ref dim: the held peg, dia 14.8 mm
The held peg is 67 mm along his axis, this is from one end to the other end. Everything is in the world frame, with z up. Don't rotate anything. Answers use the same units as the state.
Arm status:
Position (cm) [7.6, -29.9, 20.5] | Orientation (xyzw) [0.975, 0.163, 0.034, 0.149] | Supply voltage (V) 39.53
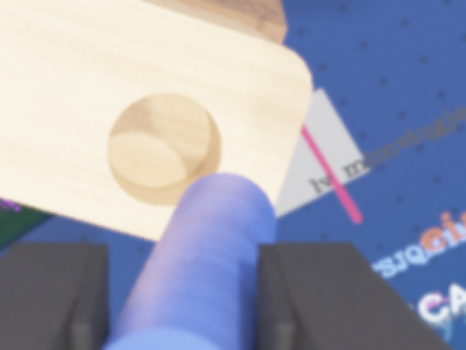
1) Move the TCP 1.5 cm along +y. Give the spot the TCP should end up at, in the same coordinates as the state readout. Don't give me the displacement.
[7.6, -28.4, 20.5]
